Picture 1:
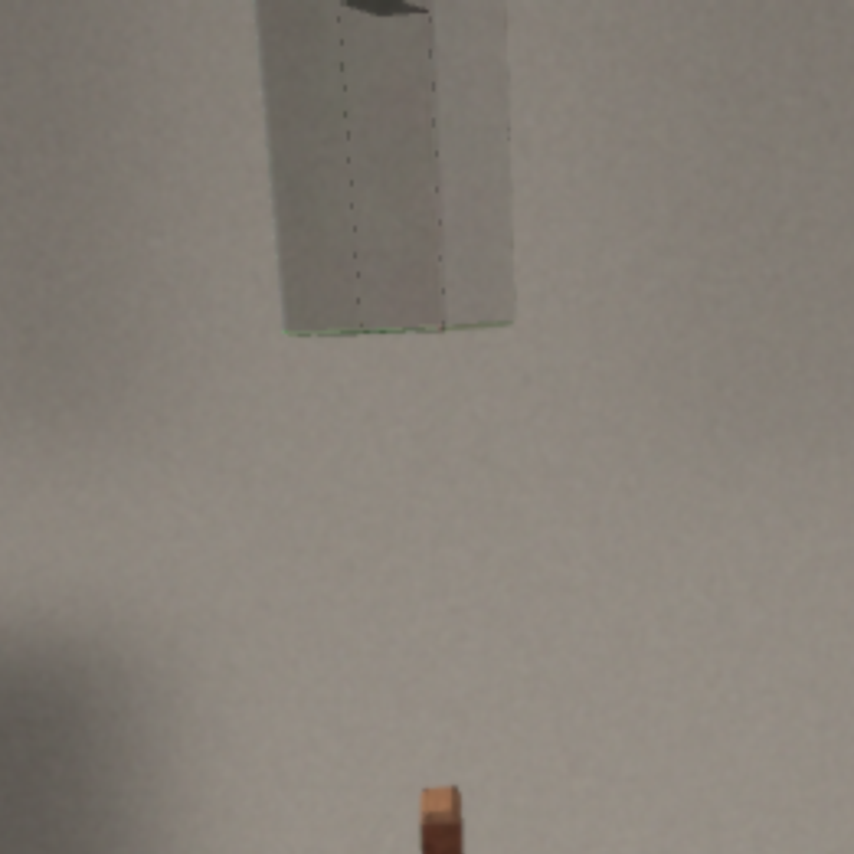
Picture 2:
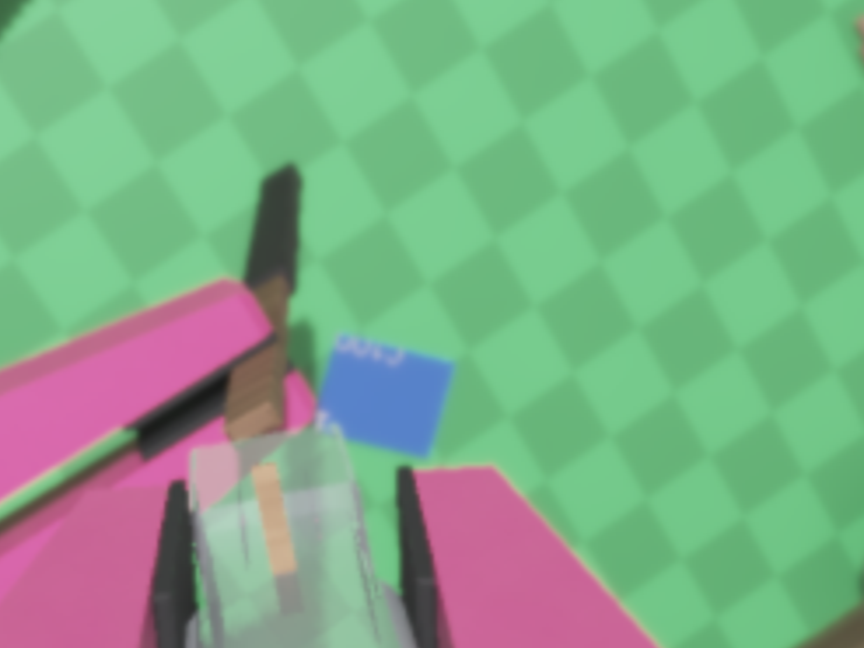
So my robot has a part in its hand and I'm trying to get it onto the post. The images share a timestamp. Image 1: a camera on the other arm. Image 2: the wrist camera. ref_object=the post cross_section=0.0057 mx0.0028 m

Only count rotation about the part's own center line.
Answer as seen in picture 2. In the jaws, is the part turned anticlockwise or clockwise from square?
Anticlockwise
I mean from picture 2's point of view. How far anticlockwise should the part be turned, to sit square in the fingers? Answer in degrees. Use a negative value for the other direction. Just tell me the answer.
-7
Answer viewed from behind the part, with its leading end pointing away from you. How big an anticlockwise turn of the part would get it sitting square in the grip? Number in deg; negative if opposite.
-7
